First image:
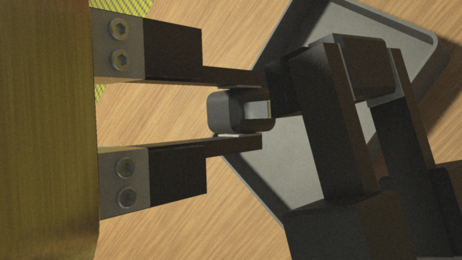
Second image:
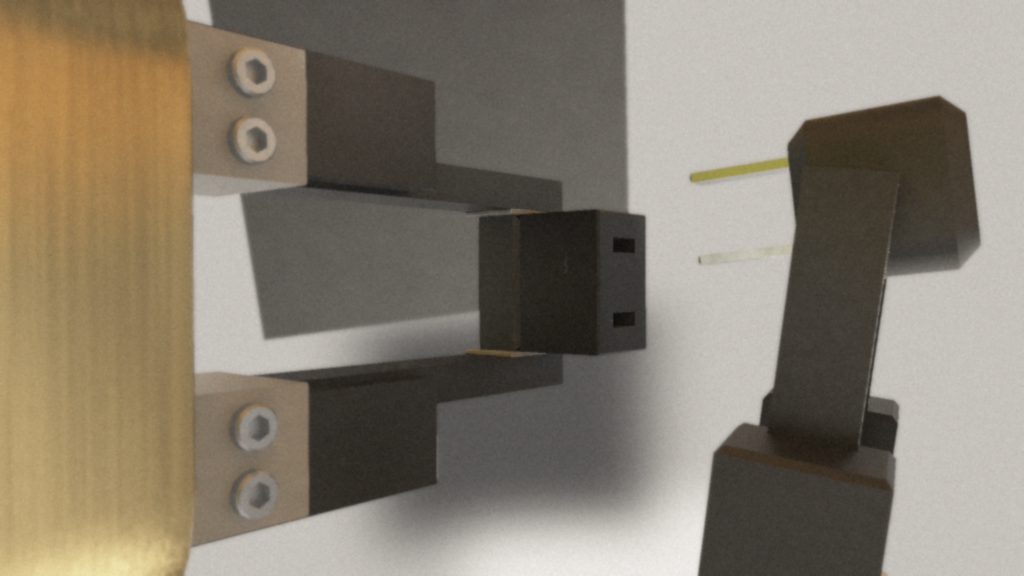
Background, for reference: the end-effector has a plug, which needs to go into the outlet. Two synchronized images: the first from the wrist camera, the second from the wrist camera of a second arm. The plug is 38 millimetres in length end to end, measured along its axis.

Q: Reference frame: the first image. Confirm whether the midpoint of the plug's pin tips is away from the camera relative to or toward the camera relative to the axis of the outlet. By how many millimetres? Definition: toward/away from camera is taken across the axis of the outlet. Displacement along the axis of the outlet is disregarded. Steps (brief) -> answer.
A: The first image: tip at [283, 108], outlet at [294, 90]
The second image: tip at [698, 220], outlet at [624, 282]
Let g be the gap along the axis, d the offset away from the first image's camera, and s the offset downward in the first image
s ≈ 4.3 mm
In the first image it looks 6.0 mm out along the axis: 0.78 g - 0.63 d + 0.01 s = 6.0
In the second image it looks -9.7 mm across the axis (down is positive): -0.99 d - 0.17 s = -9.7
Solving: g = 15.0 mm, d = 9.1 mm
So: away, 9.1 mm
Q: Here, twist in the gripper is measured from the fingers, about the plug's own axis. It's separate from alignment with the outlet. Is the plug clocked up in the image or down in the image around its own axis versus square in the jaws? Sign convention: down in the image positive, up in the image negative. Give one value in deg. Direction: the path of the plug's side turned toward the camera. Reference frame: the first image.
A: +2
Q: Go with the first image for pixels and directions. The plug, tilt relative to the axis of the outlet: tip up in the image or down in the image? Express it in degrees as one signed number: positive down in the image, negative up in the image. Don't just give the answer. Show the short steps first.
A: Tip at [283, 108]
30 mm back along its center line: [236, 111]
If it were straight, that would be at [232, 125]
The difference has a component of 11.7 px up in the image
At about 2.34 px/mm, that's 11.7 / 2.34 = 5.0 mm
Its rear end leans asin(5.0 / 30) = 10° that way, so its tip points down in the image
So: +10
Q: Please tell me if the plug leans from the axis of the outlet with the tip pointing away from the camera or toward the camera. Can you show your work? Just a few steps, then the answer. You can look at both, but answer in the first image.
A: Tip at [283, 108]
30 mm back along its center line: [236, 111]
If it were straight, that would be at [232, 125]
The difference has a component of 6.9 px away from the camera
At about 1.76 px/mm, that's 6.9 / 1.76 = 3.9 mm
Its rear end leans asin(3.9 / 30) = 7° that way, so its tip points toward the camera
So: toward
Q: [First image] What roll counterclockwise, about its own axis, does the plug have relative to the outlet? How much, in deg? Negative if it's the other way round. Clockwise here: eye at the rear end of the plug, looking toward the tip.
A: +2
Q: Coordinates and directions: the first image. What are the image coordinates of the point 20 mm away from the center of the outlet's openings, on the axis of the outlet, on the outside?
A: [253, 106]
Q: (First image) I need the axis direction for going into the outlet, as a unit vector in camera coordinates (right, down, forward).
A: [0.62, -0.19, -0.76]
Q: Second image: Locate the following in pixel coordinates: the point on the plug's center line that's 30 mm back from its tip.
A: [908, 190]
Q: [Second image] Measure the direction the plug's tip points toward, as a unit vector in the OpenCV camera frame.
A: [-0.89, 0.10, 0.45]
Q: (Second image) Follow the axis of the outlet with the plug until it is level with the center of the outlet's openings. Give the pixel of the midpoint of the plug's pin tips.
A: [615, 224]
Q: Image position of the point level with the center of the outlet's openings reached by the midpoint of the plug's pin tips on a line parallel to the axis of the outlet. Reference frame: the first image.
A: [315, 97]
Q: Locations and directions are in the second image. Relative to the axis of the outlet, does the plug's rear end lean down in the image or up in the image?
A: up
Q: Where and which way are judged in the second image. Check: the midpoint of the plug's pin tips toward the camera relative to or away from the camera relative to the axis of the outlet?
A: toward
